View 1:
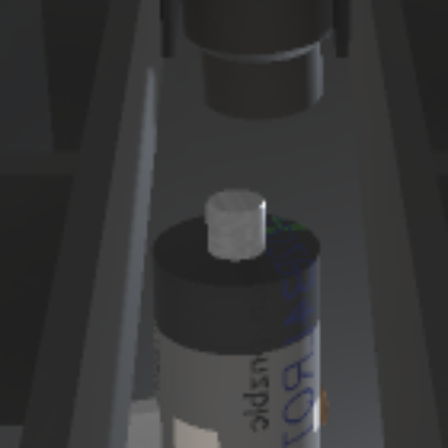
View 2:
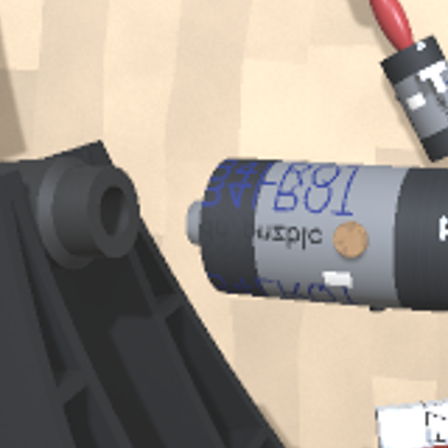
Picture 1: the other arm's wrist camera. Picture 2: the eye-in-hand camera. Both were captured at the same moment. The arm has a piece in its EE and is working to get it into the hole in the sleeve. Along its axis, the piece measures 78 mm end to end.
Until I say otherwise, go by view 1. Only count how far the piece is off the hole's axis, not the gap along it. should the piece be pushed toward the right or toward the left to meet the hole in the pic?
toward the right

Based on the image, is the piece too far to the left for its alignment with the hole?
Yes

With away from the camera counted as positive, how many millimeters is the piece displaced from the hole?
-2.4 mm

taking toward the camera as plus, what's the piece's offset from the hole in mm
+2.4 mm

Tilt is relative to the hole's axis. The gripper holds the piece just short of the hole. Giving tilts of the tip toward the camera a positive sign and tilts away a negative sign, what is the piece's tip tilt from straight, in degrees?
-6°

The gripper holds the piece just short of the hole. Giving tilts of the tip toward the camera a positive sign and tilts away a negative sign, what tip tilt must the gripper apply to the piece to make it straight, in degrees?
+6°

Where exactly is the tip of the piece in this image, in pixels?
[235, 200]

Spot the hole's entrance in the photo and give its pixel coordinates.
[262, 92]

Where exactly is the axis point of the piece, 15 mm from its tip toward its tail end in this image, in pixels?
[237, 340]

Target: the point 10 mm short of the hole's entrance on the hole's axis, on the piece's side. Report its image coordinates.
[266, 183]

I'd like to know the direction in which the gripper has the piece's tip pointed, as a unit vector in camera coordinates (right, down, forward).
[-0.01, -0.98, -0.22]

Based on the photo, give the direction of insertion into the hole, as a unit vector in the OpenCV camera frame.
[-0.04, -0.94, -0.33]

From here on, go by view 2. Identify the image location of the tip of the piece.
[195, 222]

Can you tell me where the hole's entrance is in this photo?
[114, 211]

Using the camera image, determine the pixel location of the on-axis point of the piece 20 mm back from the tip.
[343, 234]

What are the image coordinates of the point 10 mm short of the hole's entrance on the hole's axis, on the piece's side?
[177, 209]

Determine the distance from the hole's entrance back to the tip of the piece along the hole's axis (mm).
10.3

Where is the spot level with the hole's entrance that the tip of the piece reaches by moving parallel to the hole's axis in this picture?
[131, 224]

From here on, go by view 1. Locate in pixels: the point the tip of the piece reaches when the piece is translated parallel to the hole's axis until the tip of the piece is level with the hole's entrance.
[230, 105]
